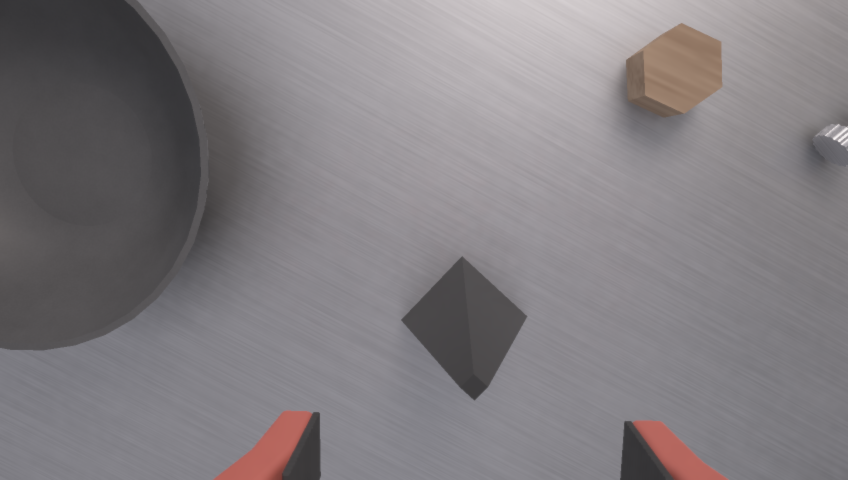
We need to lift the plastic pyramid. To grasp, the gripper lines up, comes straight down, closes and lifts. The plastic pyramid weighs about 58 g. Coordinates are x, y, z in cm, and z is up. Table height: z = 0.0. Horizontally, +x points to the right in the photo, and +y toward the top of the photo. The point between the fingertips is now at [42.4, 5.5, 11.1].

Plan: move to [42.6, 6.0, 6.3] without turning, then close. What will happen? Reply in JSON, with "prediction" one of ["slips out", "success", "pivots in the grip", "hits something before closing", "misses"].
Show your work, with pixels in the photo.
Open fingertips: [353, 365] and [584, 371]
Their height above the table: 6.3 cm
Way in: clear.
The fingers overlap it by 2.0 cm from their tips.
Width at the pads: 2.1 cm
Once gripped, the pads press on it about 20° from head-on.
Weight: about 58 g
Center of mass: [466, 333], 0.0 cm horizontally from the middle of where it's gripped
The pads can hold that.
Answer: {"prediction": "success"}

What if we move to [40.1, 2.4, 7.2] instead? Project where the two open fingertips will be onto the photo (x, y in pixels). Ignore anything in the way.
[285, 464] and [519, 472]

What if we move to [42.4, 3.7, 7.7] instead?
[343, 439] and [586, 446]

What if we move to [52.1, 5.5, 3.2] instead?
[581, 352] and [786, 357]

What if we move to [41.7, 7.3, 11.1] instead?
[295, 385] and [601, 393]
